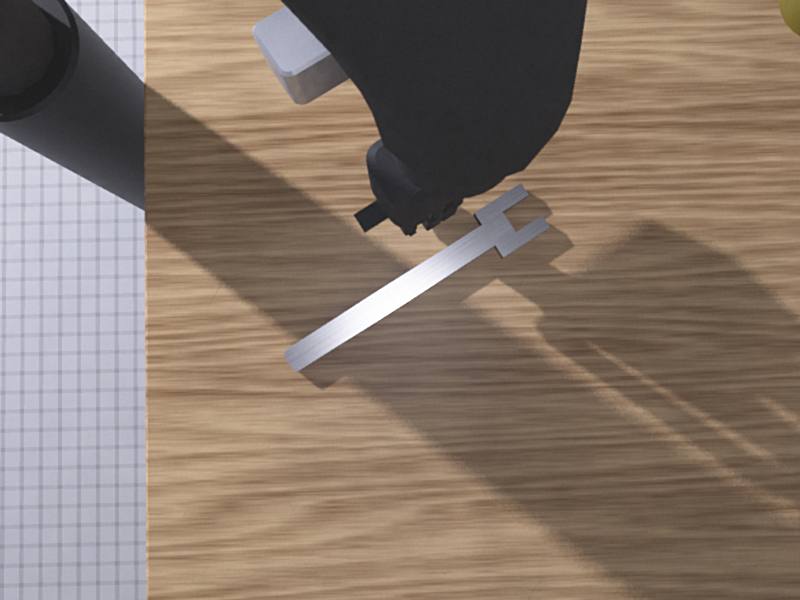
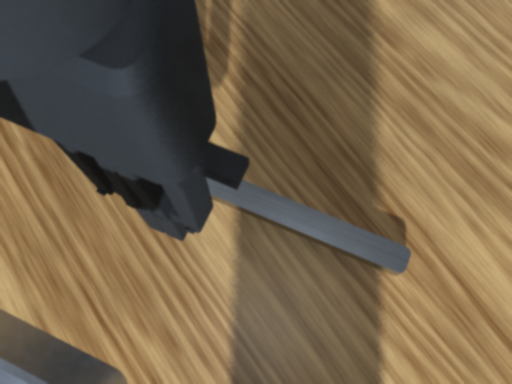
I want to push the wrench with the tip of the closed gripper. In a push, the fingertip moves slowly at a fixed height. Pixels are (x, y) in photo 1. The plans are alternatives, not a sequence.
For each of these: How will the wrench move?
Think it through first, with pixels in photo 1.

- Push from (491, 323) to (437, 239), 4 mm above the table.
Center of mass: (424, 276)
Looking along the push, its line passes 19 mm right of the center of mass.
Pushing on the right turns it counterclockwise.
Answer: It slides, and turns counterclockwise by about 15° (seen from above).

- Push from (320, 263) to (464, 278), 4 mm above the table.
Center of mass: (424, 276)
Looking along the push, its line passes 2 mm left of the center of mass.
That leaves almost no lever to turn it.
Answer: It slides along with almost no turn.
